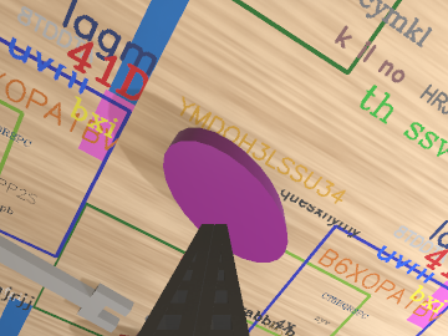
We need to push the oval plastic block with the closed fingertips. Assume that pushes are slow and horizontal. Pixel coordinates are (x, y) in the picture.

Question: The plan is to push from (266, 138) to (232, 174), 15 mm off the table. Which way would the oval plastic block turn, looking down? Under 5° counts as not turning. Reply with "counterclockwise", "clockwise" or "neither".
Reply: counterclockwise
